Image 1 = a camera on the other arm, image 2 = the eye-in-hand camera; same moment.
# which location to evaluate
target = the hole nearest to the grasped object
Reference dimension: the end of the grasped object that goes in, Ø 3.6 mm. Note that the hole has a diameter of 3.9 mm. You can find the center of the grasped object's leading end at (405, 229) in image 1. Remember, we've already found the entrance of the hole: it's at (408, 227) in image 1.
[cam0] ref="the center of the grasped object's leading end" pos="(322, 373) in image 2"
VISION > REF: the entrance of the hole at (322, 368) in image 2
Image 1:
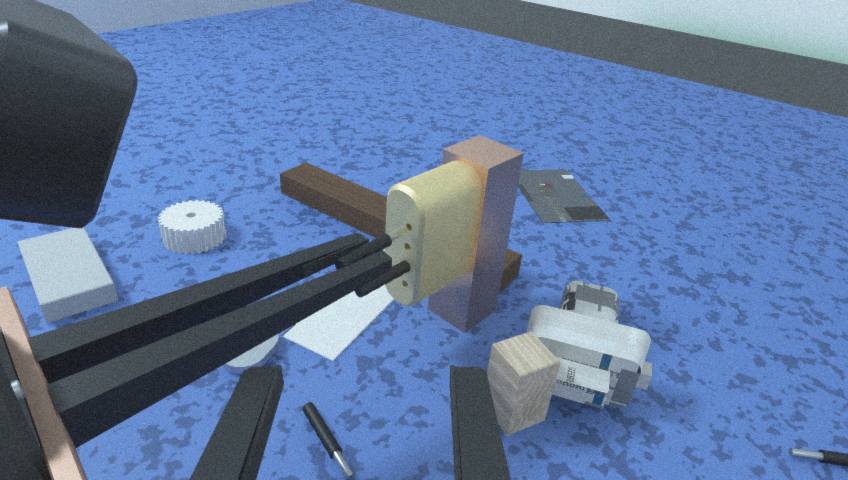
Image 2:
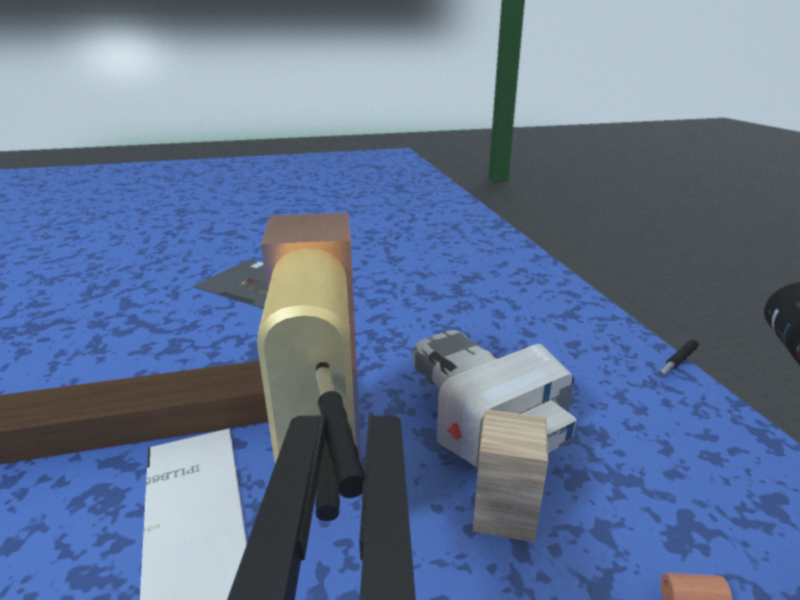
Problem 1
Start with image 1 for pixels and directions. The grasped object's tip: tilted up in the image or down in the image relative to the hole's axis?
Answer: Up
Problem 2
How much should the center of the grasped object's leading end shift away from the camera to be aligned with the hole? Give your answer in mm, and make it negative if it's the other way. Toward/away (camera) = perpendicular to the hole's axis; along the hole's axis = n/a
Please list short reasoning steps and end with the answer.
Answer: Image 1: tip at (405, 229), hole at (408, 227)
Image 2: tip at (322, 373), hole at (322, 368)
Let g be the gap along the axis, d the offset away from image 1's camera, and s the offset downward in image 1
s ≈ 0.0 mm
In image 1 it looks 1.7 mm out along the axis: 0.78 g + 0.63 d = 1.7
In image 2 it looks 0.0 mm across the axis (right is positive): -0.68 d + 0.73 s = 0.0
Solving: g = 2.2 mm, d = 0.0 mm
So: 0.0
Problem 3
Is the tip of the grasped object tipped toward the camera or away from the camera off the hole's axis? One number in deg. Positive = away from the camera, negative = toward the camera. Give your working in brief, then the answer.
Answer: Tip at (405, 229)
30 mm back along its center line: (360, 255)
If it were straight, that would be at (352, 254)
The difference has a component of 6.4 px toward the camera
At about 1.39 px/mm, that's 6.4 / 1.39 = 4.6 mm
Its rear end leans asin(4.6 / 30) = 9° that way, so its tip points away from the camera
So: +9
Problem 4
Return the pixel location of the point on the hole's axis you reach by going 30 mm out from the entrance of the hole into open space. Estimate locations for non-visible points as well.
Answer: (356, 252)
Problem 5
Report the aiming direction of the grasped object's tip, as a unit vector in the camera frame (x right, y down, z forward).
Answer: [0.56, -0.35, 0.75]
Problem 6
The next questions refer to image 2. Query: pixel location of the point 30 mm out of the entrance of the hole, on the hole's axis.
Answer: (321, 448)
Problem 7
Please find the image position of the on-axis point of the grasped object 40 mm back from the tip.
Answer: (350, 479)
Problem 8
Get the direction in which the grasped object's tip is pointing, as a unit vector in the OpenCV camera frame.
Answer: [-0.26, -0.38, 0.89]
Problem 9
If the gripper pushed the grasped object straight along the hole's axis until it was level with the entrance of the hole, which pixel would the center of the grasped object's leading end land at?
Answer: (322, 368)
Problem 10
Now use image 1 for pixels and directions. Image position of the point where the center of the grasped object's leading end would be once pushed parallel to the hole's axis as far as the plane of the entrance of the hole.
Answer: (408, 227)
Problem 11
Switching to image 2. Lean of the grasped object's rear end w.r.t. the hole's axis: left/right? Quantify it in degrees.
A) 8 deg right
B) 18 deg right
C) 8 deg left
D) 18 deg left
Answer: A
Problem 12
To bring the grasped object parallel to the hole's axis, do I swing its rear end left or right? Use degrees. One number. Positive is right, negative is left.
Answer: -8
